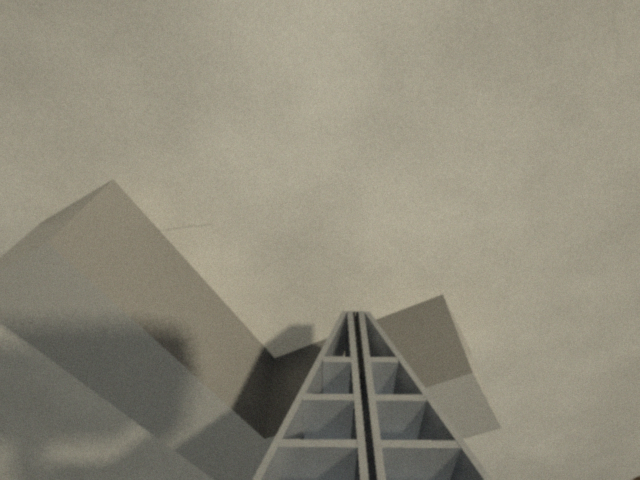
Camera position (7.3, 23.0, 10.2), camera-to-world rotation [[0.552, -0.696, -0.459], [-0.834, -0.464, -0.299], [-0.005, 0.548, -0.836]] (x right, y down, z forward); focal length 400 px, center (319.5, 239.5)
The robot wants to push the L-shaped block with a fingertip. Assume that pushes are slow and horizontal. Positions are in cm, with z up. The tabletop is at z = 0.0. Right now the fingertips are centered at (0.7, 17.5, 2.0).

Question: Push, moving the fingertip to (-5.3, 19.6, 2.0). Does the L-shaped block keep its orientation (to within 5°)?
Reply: Yes.
